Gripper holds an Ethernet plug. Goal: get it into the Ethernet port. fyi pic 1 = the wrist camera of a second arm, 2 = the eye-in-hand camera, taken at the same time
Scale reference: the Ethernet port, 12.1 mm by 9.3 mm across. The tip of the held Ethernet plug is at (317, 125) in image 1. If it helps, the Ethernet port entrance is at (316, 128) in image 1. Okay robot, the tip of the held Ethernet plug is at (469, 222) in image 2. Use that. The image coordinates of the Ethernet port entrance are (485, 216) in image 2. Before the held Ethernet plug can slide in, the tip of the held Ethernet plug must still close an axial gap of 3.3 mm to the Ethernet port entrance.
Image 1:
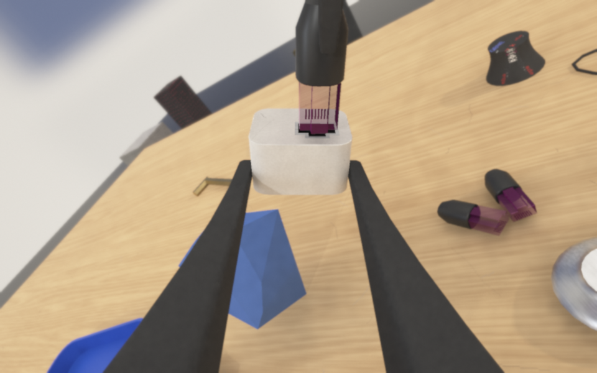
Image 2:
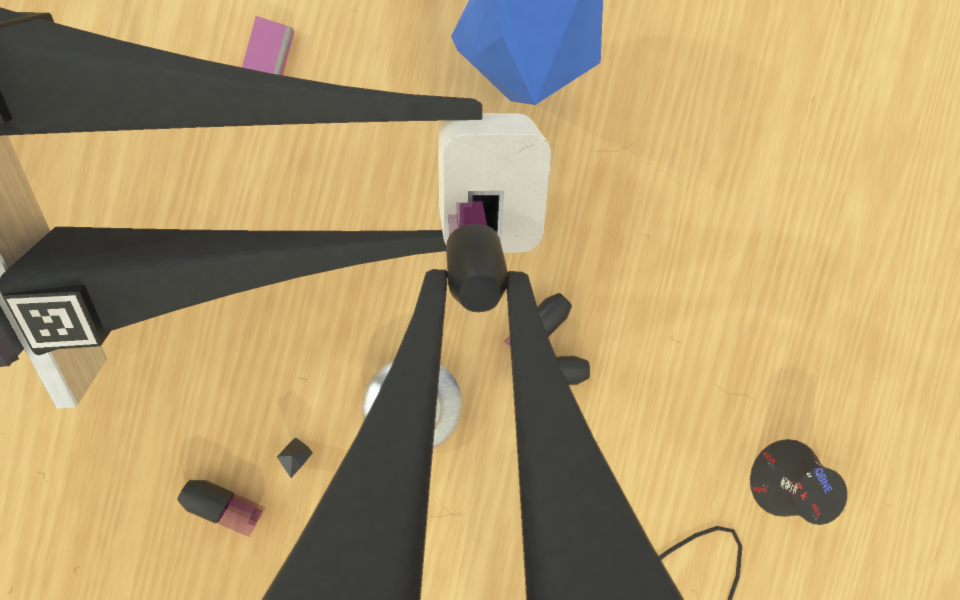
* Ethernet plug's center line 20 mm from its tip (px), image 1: (320, 60)
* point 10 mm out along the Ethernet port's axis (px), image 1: (317, 99)
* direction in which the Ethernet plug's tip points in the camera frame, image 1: [-0.01, 0.78, 0.62]
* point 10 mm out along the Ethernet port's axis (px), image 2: (490, 233)
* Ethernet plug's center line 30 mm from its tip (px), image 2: (478, 282)
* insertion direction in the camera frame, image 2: [-0.13, -0.55, 0.82]
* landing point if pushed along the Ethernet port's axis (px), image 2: (468, 216)
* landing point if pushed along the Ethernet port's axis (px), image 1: (317, 134)

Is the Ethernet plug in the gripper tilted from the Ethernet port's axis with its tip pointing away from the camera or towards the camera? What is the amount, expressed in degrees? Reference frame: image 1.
away, 2°

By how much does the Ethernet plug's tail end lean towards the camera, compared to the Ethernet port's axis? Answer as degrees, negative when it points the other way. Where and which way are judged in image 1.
2

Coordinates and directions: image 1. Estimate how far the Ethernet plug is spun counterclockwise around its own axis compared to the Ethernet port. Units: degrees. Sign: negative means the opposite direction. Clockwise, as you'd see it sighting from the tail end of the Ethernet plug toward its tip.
3

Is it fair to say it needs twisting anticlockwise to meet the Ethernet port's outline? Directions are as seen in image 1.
No

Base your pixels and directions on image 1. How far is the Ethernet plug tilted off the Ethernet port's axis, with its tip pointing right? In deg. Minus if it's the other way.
0

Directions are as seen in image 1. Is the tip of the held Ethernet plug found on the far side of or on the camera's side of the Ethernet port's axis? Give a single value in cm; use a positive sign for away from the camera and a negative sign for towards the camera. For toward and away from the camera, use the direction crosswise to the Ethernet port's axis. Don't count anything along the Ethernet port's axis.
-0.45

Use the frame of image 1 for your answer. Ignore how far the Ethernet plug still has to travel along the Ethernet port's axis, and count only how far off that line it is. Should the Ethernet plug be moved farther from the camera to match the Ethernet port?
Yes
